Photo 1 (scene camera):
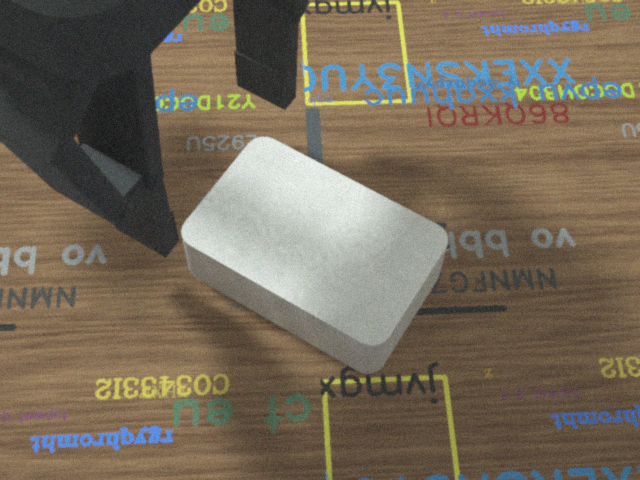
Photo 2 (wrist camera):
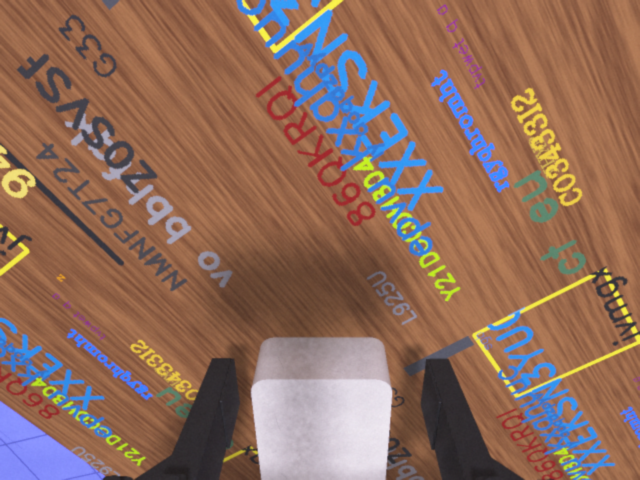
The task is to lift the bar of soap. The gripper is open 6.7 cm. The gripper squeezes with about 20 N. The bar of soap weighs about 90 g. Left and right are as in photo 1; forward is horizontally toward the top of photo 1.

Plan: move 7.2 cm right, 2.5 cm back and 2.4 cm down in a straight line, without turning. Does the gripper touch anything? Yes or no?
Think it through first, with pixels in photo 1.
Path of the gripper's tip: [209, 159] to [404, 253]
Height above the table: 3.1 cm to 0.7 cm
After 2.1 cm, a finger hits the bar of soap at [183, 239].
Answer: Yes
